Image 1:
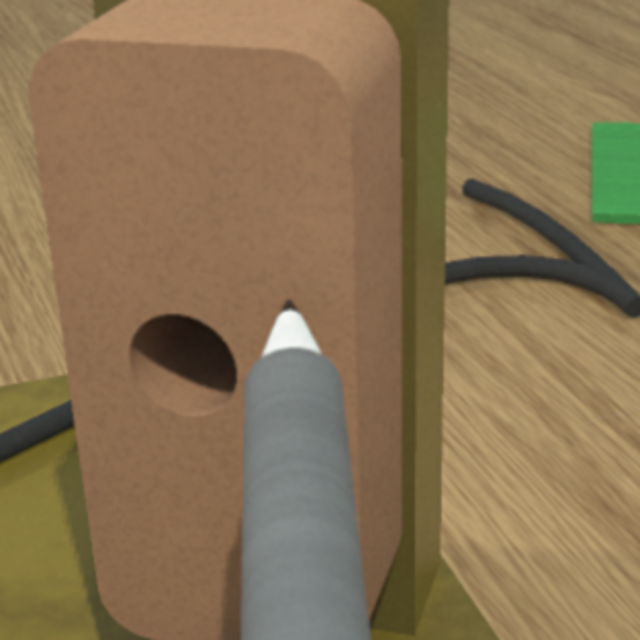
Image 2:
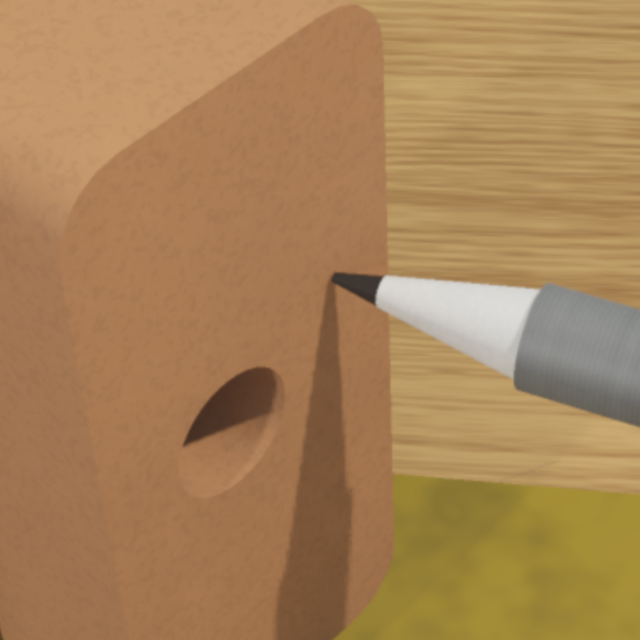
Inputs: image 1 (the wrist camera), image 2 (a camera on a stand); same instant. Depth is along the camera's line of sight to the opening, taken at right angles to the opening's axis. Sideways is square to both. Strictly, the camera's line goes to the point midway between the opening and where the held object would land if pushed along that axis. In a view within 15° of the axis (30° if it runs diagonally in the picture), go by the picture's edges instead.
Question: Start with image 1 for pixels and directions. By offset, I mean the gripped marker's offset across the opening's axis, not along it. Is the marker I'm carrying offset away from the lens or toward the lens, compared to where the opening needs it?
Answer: It's offset toward the lens.
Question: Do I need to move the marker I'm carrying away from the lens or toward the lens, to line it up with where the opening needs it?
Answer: I need to move it away from the lens.
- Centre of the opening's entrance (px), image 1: (182, 365)
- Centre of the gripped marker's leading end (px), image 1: (289, 303)
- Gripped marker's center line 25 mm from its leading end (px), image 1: (293, 385)
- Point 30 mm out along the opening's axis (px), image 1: (107, 463)
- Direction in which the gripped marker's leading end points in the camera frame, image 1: [-0.05, -0.51, 0.86]
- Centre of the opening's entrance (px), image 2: (232, 433)
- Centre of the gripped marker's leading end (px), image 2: (333, 277)
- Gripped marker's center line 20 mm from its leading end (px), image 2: (485, 322)
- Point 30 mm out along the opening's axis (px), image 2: (415, 558)
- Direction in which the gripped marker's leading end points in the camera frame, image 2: [-0.92, -0.29, 0.25]
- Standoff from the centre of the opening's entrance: 0.4 mm
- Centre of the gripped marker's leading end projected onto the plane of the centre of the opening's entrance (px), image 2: (331, 275)
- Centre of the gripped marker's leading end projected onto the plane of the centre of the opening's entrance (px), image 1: (289, 302)
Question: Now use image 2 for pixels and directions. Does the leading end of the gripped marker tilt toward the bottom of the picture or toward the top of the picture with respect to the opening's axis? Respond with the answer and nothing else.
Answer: Down
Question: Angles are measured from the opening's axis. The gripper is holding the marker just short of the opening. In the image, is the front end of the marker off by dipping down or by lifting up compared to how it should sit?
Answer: down
